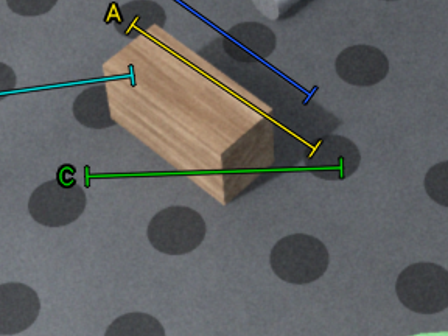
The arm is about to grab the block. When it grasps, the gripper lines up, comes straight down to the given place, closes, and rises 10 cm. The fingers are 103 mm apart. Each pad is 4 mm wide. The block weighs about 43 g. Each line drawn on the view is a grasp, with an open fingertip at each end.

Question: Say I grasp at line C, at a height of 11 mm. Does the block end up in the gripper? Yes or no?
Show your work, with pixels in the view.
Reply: Open fingertips: [87, 176] and [341, 167]
Way in: clear.
The fingers overlap it by 25 mm from their tips.
They meet a corner or a slope.
That's too steep for friction to hold.
Answer: No
